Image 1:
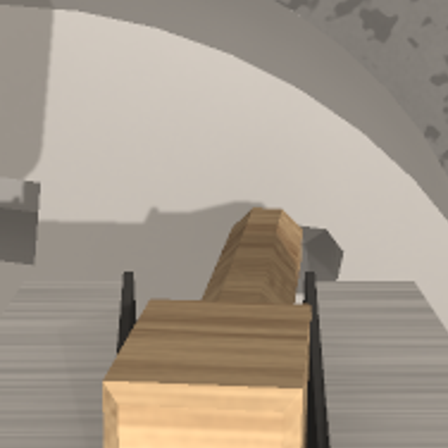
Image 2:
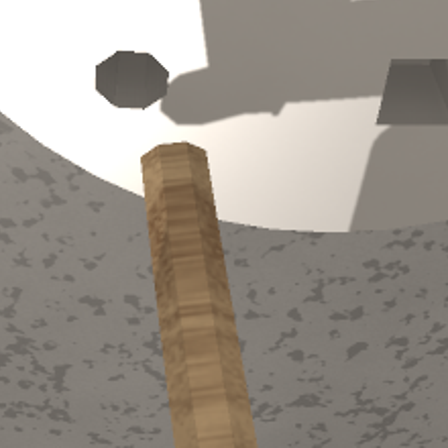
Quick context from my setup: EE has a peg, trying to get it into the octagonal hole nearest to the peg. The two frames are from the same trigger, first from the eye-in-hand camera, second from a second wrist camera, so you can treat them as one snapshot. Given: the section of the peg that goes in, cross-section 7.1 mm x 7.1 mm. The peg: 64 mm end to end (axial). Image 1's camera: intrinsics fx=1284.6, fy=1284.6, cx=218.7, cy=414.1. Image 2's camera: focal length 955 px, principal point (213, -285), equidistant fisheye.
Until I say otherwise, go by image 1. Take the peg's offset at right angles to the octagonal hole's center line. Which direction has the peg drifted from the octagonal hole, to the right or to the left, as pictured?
It has drifted to the left.

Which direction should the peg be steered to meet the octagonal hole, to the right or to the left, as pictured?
It should be steered to the right.

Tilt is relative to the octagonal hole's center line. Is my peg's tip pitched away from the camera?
Yes.

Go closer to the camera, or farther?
Farther.

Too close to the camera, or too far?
Too close.

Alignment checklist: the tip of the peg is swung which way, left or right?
right

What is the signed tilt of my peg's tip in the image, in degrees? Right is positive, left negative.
3°

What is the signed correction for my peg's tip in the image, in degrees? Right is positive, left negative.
-3°
